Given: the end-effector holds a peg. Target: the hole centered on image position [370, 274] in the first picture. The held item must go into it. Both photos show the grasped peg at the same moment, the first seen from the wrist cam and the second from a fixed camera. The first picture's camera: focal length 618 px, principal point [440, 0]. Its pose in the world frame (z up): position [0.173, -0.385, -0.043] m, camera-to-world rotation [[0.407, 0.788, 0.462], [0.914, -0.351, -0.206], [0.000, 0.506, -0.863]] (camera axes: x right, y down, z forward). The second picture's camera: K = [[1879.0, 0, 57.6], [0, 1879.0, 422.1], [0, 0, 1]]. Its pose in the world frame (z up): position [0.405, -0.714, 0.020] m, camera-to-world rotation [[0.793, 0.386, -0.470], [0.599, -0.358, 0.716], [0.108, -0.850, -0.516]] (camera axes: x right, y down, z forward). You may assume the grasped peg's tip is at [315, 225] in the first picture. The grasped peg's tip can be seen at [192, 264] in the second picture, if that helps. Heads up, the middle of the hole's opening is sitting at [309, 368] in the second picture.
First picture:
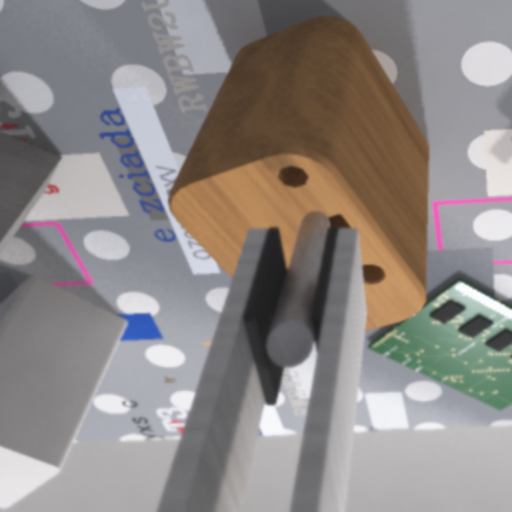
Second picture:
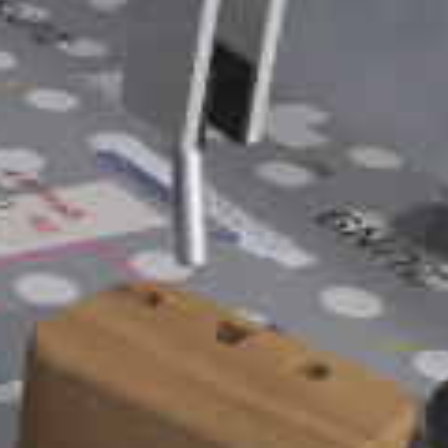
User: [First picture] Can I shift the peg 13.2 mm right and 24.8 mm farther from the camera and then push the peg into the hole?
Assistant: No. Tilt the peg's back end 2.0° left and 32.8° farther from the camera, pivoting on its tip. Then make that move, and guide it straight in.
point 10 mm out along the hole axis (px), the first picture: [365, 314]
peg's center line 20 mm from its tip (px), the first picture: [306, 265]
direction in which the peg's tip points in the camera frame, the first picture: [-0.13, 0.03, 0.99]
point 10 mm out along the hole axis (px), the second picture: [320, 317]
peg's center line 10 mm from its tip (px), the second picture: [189, 208]
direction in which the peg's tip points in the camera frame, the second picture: [0.05, 1.00, -0.01]
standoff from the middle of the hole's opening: 8.2 mm
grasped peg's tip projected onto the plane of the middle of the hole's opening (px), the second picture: [185, 305]
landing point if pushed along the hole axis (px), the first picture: [322, 193]
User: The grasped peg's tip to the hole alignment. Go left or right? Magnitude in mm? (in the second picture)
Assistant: 23.5 mm right
